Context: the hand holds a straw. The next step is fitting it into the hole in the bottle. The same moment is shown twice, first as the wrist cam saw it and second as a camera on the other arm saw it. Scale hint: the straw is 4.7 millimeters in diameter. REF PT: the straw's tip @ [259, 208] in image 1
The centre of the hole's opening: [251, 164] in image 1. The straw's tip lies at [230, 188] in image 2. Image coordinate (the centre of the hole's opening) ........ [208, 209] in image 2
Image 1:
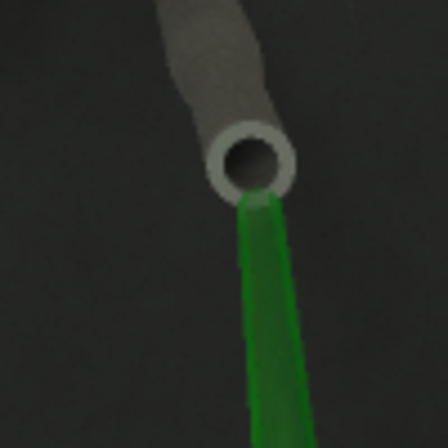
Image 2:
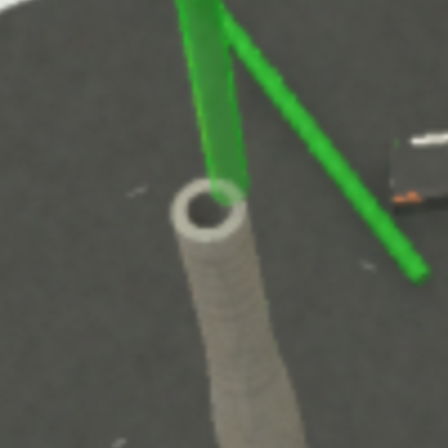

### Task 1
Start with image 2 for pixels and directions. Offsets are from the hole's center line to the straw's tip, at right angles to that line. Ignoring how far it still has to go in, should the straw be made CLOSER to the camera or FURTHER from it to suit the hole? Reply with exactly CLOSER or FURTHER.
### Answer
FURTHER
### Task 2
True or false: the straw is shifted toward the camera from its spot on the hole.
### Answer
True
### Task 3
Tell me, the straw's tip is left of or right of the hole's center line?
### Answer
Right
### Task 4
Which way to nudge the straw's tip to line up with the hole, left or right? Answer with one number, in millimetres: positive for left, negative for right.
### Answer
3.2
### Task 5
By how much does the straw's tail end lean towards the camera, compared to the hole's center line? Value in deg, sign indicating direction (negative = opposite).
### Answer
4.2
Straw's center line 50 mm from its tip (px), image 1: [280, 411]
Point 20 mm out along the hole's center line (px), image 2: [188, 119]
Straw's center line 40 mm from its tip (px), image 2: [200, 8]
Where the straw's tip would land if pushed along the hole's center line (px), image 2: [235, 210]
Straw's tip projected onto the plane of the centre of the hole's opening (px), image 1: [255, 196]
